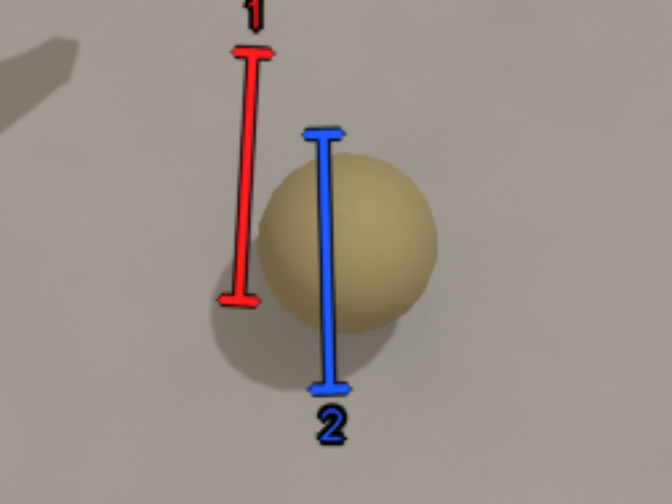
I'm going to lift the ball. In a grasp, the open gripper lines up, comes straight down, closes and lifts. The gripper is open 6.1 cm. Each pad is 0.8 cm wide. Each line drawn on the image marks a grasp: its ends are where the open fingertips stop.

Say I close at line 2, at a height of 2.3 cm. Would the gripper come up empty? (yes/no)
no
